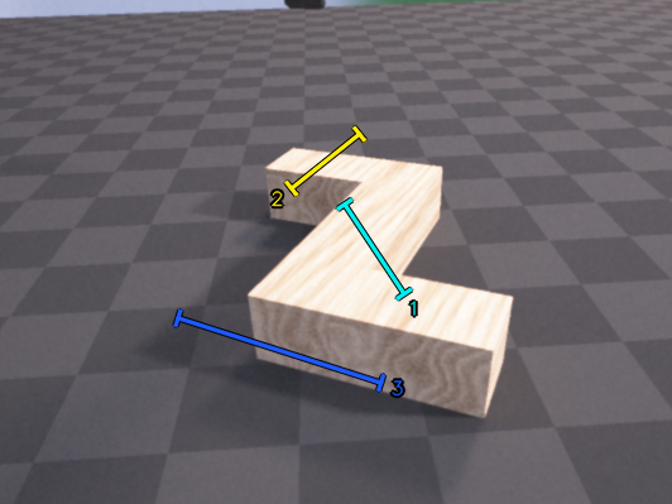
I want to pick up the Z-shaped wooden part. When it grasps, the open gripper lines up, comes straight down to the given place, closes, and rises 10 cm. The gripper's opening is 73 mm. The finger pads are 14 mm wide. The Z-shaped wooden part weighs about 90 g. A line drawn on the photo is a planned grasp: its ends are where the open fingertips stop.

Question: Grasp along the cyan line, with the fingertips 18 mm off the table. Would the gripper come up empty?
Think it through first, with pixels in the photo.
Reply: Open fingertips: [344, 204] and [404, 293]
Way in: a finger hits the Z-shaped wooden part at [388, 280].
Answer: Yes
